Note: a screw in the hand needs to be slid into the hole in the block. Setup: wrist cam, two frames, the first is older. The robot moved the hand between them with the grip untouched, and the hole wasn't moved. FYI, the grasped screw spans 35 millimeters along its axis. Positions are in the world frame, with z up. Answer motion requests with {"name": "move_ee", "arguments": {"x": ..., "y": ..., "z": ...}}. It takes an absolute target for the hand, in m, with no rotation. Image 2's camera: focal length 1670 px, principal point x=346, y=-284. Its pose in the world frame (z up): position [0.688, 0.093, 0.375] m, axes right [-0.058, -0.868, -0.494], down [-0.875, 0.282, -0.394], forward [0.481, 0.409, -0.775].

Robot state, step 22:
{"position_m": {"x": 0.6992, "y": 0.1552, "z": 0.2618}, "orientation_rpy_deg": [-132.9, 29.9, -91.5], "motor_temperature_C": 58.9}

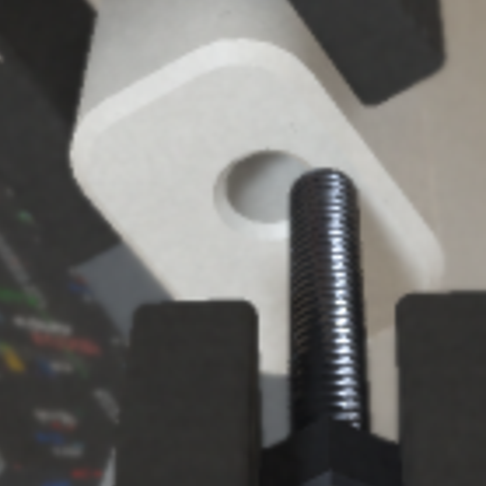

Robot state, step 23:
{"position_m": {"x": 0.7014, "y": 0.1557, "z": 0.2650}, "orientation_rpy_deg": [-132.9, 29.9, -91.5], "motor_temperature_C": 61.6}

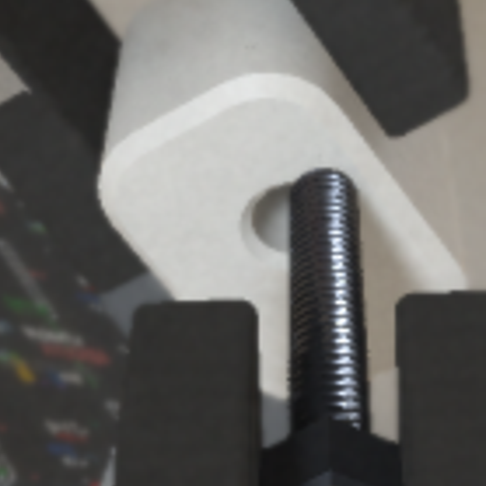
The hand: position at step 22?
{"x": 0.6992, "y": 0.1552, "z": 0.2618}

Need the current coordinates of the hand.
{"x": 0.7014, "y": 0.1557, "z": 0.2650}

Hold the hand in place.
{"name": "move_ee", "arguments": {"x": 0.7014, "y": 0.1557, "z": 0.2650}}

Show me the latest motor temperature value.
61.6 C
